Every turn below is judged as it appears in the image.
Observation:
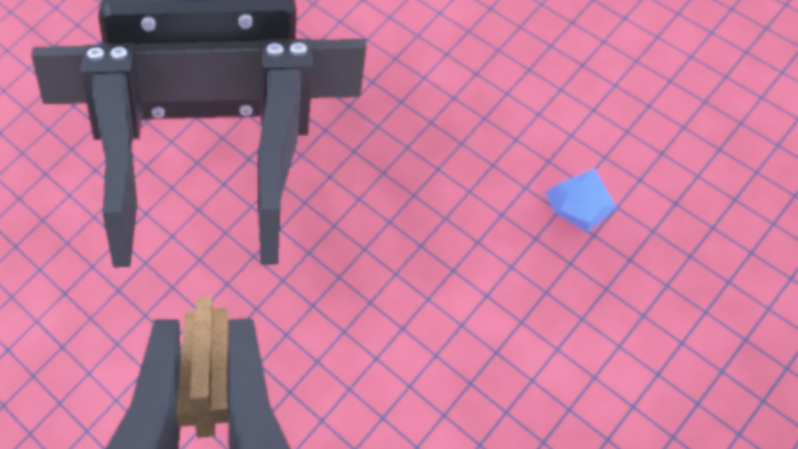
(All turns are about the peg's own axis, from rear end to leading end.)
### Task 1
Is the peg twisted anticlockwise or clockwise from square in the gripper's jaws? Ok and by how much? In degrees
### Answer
Anticlockwise, 6.6 degrees
